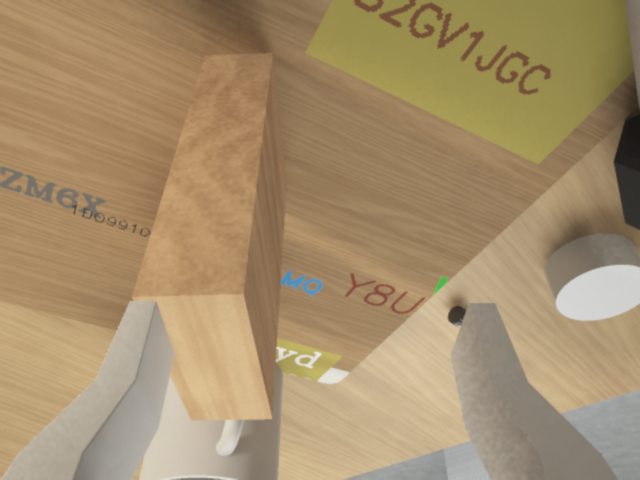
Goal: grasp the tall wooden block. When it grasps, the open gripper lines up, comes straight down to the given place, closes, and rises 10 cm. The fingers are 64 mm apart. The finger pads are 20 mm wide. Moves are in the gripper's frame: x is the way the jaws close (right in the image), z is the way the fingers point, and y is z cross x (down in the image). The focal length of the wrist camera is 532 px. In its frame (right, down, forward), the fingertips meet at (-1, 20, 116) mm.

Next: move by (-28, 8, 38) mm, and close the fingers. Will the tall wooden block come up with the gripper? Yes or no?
Yes
